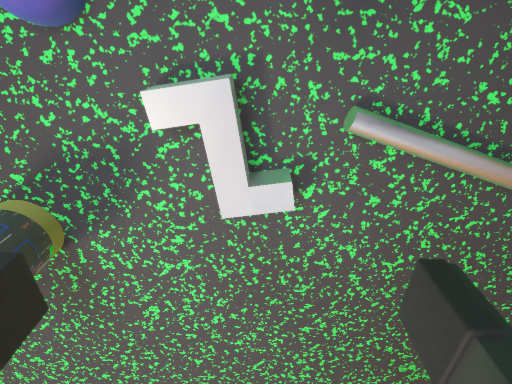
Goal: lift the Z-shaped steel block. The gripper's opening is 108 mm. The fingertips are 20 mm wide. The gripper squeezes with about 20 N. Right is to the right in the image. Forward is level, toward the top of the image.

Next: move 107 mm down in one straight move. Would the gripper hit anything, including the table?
No
